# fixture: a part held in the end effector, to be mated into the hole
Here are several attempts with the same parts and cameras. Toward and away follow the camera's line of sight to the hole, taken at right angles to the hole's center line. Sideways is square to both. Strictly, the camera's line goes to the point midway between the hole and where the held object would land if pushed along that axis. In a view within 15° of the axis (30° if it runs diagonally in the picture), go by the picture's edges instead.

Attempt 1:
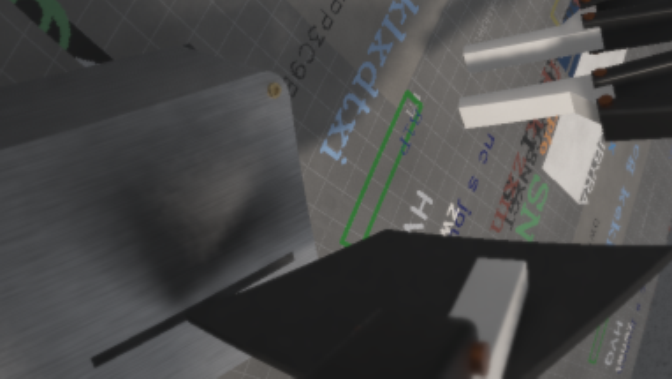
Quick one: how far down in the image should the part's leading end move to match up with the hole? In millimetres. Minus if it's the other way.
+20.3
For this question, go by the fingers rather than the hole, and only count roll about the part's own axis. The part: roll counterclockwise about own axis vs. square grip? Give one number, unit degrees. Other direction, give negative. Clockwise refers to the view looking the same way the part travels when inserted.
+1
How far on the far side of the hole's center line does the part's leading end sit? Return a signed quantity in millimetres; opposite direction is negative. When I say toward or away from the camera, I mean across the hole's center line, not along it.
+17.1
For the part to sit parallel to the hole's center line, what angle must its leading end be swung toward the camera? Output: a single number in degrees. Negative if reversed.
+17
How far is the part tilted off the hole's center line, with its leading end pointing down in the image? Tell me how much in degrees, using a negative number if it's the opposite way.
+4
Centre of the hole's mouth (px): (200, 307)

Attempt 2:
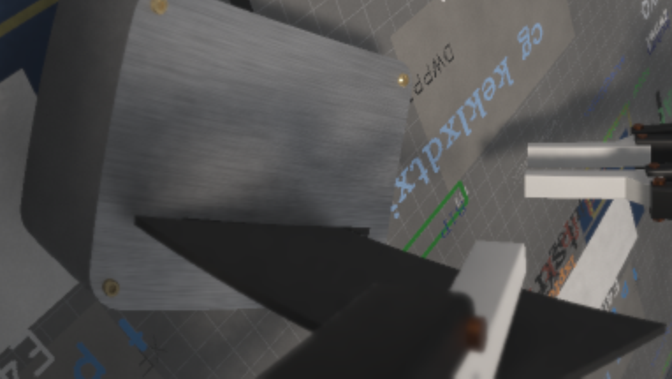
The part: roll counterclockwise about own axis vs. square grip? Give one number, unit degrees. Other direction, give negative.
-22
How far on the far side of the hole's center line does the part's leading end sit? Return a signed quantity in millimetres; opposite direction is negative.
-13.7
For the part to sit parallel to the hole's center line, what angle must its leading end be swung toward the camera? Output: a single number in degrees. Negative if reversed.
0
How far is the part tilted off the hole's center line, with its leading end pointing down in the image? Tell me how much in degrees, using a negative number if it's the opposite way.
0
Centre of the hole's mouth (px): (285, 230)

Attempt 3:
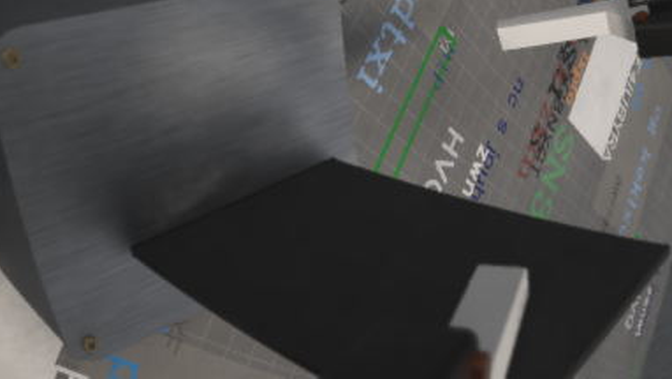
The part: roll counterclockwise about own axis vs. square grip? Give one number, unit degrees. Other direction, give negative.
+2
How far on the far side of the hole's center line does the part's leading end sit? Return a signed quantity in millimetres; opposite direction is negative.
-0.3
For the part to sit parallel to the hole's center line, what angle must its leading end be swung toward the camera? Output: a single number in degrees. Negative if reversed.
0
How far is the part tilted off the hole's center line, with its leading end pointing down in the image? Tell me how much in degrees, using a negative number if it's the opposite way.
0
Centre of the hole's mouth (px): (242, 203)

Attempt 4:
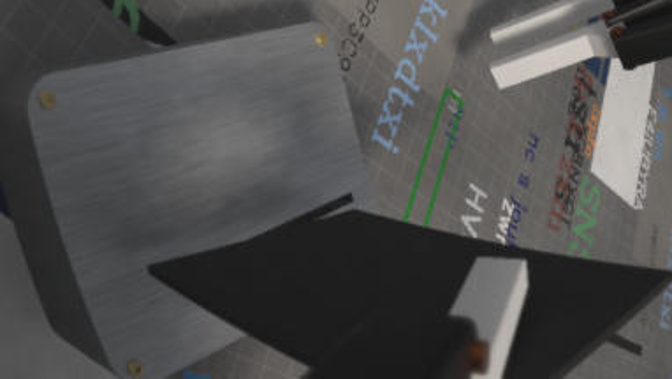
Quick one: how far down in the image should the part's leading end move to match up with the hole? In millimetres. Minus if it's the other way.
-1.4
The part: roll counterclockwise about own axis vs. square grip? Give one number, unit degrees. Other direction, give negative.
-6
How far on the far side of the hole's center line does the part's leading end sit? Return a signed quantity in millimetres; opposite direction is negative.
-8.2
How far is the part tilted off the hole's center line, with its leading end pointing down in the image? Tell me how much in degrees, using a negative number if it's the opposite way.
-7
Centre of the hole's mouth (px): (268, 236)

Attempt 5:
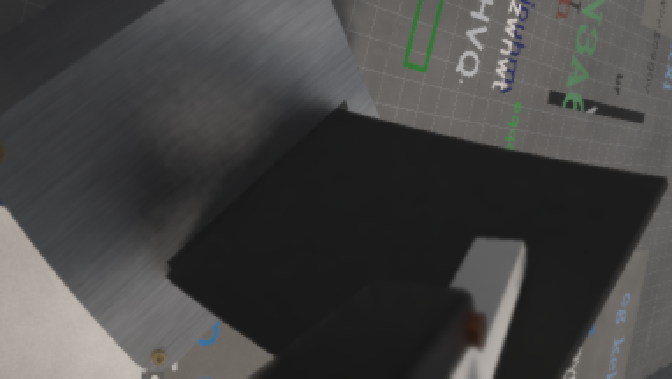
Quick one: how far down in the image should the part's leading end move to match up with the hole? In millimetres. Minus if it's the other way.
-2.8
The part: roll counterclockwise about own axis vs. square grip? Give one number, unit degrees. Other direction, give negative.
+25
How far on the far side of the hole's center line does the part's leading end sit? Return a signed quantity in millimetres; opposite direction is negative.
-1.0
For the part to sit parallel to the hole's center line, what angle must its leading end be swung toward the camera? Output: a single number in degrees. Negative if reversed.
+3
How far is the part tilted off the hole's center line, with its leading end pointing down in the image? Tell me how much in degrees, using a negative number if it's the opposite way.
+2
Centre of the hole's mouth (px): (262, 181)

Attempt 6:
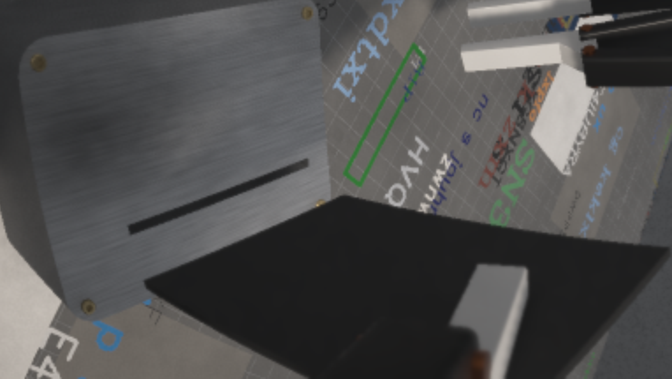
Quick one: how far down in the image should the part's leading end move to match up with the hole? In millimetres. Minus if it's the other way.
-7.1
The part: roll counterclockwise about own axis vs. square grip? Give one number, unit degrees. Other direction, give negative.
0
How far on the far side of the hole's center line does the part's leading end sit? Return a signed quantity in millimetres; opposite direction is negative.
-9.8
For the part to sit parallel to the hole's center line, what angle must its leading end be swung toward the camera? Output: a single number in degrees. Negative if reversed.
+7
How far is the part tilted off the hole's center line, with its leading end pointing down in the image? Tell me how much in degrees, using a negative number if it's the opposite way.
+6
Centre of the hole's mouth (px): (225, 194)
